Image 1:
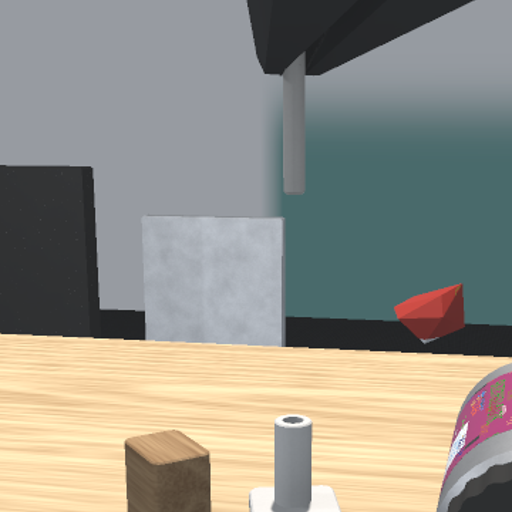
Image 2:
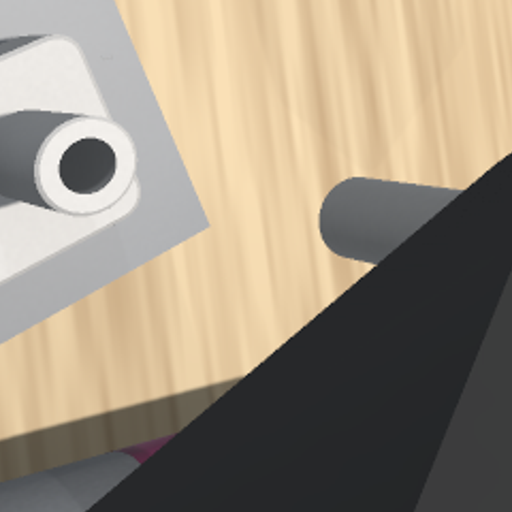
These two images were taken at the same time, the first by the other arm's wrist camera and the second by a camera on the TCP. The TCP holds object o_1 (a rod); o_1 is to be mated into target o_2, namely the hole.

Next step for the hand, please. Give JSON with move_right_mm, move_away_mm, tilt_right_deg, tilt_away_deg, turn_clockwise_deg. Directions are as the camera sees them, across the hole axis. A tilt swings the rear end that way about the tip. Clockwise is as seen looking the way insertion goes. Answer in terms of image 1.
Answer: {"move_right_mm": -0.1, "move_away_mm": 0.1, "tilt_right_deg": 0, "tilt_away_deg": 0, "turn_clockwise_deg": 0}

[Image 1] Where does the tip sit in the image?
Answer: (294, 194)

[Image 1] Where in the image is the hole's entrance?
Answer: (293, 420)

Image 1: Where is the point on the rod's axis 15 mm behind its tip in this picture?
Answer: (294, 133)

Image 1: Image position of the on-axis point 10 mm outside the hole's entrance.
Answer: (293, 384)

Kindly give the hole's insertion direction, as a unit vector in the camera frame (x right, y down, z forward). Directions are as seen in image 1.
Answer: [0.00, 0.97, 0.24]

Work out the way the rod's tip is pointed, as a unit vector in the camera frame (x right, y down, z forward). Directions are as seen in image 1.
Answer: [0.00, 0.97, 0.24]

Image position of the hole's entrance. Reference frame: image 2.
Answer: (88, 165)

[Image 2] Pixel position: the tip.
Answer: (350, 216)

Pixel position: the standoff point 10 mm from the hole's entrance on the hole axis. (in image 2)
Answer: (119, 171)

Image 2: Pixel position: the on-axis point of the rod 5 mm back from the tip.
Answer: (384, 222)

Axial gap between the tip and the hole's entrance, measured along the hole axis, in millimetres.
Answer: 60 mm

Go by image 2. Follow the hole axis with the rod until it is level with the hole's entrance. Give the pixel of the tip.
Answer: (87, 166)

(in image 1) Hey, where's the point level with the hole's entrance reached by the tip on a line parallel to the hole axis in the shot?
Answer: (293, 420)
